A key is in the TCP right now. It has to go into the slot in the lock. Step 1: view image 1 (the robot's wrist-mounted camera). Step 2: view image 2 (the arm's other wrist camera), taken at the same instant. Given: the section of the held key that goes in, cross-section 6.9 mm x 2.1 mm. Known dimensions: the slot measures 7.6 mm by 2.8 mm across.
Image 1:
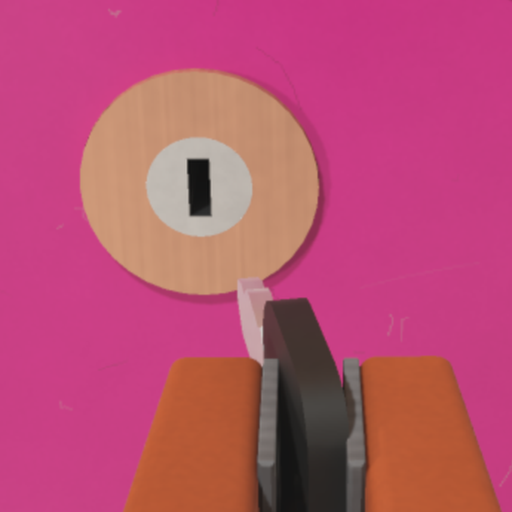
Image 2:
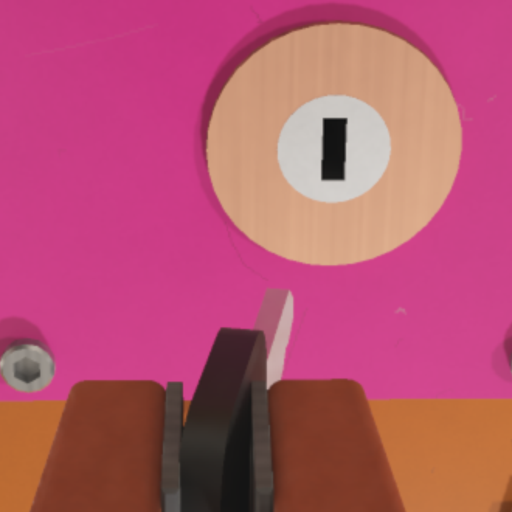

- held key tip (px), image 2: [282, 307]
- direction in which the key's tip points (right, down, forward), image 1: [-0.17, -0.46, 0.87]
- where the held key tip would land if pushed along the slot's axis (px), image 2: [269, 176]
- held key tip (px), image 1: [247, 287]
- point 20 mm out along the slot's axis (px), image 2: [348, 218]
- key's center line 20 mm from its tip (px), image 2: [248, 416]
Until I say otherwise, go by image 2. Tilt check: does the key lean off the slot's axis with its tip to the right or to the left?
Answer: right
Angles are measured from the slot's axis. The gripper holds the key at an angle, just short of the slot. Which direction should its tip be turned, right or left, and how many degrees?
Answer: Left, 10 degrees
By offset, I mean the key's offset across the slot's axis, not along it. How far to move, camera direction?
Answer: 2.0 mm toward the camera.
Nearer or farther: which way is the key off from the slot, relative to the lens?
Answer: Farther
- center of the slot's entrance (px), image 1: [199, 187]
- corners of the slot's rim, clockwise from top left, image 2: [322, 117], [347, 117], [344, 180], [320, 180]
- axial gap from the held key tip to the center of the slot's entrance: 33.9 mm
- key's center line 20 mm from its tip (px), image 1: [281, 386]
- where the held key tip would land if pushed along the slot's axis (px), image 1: [258, 162]
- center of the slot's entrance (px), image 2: [333, 149]
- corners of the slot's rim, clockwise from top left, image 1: [186, 158], [209, 158], [211, 216], [189, 216]
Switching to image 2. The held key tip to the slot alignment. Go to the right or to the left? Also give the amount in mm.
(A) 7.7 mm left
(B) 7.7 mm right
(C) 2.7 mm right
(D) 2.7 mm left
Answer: B
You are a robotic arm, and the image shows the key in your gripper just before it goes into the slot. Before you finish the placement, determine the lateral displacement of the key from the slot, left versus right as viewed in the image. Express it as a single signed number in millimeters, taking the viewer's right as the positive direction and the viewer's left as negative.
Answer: -7.7 mm
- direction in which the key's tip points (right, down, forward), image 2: [0.19, -0.48, 0.85]
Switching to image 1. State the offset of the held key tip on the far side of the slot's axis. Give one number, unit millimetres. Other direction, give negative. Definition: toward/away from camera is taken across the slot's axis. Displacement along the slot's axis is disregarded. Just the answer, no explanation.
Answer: -4.3
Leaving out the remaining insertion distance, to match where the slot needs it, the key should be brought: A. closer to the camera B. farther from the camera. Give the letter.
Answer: B
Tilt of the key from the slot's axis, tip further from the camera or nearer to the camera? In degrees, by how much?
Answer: 2° further
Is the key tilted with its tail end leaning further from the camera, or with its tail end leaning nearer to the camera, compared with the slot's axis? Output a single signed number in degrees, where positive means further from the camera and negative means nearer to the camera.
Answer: -2
